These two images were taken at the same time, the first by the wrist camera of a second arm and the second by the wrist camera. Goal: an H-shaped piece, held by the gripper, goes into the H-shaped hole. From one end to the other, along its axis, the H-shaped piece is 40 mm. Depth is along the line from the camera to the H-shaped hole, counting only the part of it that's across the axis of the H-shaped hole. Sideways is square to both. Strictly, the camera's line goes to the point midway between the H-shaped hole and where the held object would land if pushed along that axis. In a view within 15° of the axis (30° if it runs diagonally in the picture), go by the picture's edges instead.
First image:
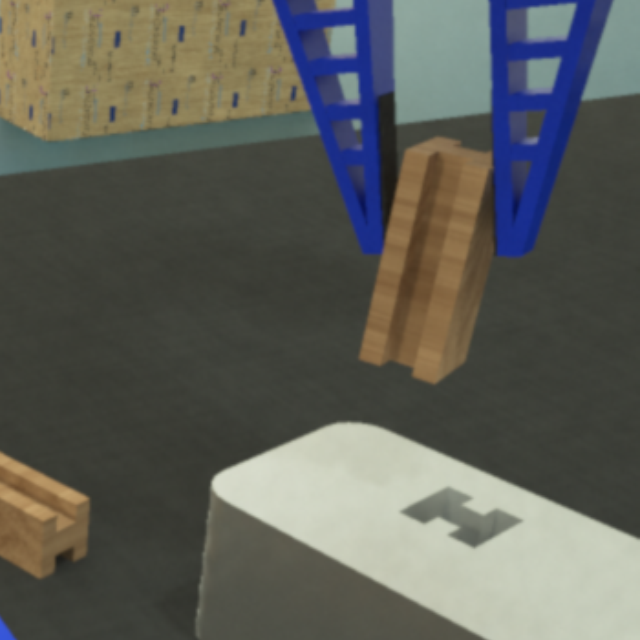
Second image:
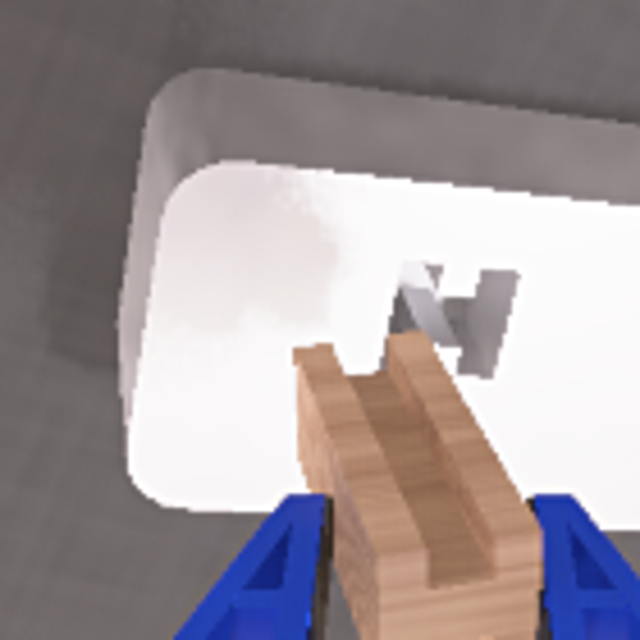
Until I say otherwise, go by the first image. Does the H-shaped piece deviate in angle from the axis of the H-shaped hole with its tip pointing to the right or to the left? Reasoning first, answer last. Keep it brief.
Tip at (412, 360)
30 mm back along its center line: (449, 206)
If it were straight, that would be at (439, 206)
The difference has a component of 9.7 px to the right
At about 5.98 px/mm, that's 9.7 / 5.98 = 1.6 mm
Its back end leans asin(1.6 / 30) = 3° that way, so its tip points to the left
So: Left
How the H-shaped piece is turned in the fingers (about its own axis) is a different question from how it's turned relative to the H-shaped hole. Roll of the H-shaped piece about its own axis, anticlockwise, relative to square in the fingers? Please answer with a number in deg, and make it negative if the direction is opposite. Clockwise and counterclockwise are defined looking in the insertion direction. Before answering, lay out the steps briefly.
Across its tip, its midline runs from (375, 348) to (449, 372)
Square in the fingers, that would run from (375, 348) to (449, 372)
So it's rolled about 0°
So: 0
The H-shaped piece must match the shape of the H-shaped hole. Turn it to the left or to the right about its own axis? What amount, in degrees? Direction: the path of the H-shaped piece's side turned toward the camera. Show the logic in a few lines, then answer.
Across its tip, its midline runs from (375, 348) to (449, 372)
Matched to the H-shaped hole, that would run from (379, 346) to (445, 374)
So it's rolled about 12° to the right
So: Left, 12 degrees
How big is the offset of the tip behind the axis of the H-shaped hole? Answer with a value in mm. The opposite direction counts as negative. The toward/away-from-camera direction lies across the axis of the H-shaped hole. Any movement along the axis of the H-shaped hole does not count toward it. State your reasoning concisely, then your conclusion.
The first image: tip at (412, 360), H-shaped hole at (460, 516)
The second image: tip at (360, 397), H-shaped hole at (449, 321)
Let g be the gap along the axis, d the offset away from the first image's camera, and s the offset to the right in the first image
s ≈ -13.5 mm
In the first image it looks 26.7 mm out along the axis: 0.88 g + 0.48 d + 0.01 s = 26.7
In the second image it looks 3.3 mm out along the axis: 0.52 g - 0.85 d + 0.08 s = 3.3
Solving: g = 25.0 mm, d = 10.1 mm
So: 10.1
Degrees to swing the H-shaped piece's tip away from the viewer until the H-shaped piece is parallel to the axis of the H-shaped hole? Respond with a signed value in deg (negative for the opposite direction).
2
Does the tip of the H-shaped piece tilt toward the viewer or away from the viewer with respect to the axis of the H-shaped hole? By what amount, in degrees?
Toward, 2 degrees
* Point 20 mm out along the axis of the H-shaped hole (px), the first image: (480, 420)
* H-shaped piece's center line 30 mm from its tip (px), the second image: (431, 549)
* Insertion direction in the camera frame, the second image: [-0.22, -0.44, 0.87]
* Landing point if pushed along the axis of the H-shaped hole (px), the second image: (325, 294)
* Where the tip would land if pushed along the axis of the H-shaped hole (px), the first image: (391, 477)
